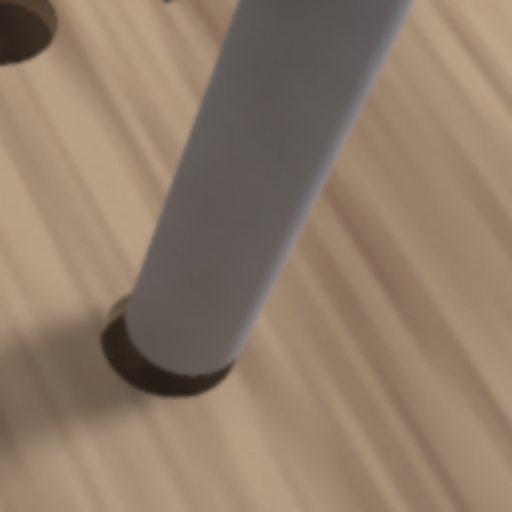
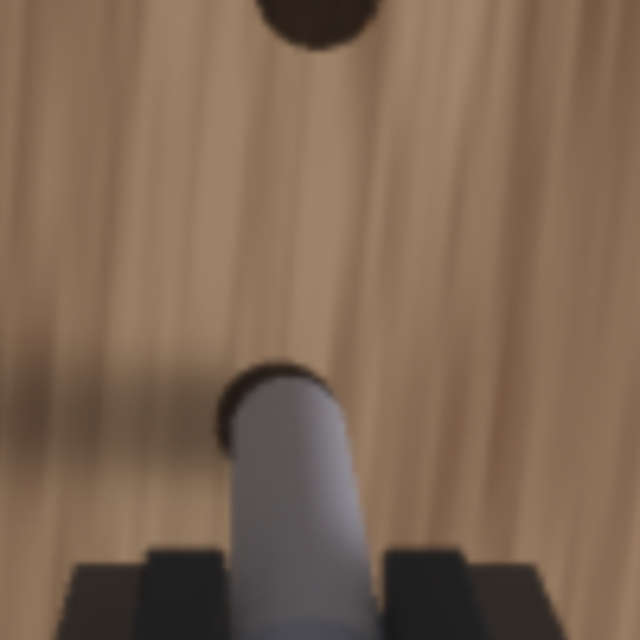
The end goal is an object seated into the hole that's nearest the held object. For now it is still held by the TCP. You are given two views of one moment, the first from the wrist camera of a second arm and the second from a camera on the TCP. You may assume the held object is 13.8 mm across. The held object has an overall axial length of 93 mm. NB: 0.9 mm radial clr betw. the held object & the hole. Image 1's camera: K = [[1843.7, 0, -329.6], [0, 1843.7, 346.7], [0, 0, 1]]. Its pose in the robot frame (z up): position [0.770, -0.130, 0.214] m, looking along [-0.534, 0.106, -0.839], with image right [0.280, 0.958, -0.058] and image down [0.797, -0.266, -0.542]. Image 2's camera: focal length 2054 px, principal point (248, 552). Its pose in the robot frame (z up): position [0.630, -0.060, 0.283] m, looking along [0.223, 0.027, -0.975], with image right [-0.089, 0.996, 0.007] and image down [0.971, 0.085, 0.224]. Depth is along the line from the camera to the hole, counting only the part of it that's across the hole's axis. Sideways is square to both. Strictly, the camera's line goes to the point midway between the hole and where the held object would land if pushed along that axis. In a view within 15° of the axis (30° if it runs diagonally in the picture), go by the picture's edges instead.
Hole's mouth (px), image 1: (168, 340)
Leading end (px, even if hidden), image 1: (182, 330)
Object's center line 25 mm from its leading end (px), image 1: (232, 214)
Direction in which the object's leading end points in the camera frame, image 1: [0.04, 0.48, 0.88]
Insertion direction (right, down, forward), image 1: [0.06, 0.54, 0.84]
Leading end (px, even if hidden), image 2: (288, 428)
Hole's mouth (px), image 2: (277, 423)
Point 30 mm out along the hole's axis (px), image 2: (283, 467)
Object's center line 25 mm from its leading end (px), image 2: (292, 482)
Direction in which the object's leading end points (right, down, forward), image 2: [0.00, -0.30, 0.95]
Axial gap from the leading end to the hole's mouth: 2 mm
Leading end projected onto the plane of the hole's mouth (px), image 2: (288, 426)
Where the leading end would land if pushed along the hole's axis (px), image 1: (180, 339)
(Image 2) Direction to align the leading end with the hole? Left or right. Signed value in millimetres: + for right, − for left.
-1
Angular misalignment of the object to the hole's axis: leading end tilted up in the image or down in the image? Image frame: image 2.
Up
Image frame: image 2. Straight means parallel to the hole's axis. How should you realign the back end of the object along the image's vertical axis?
Tilt it up
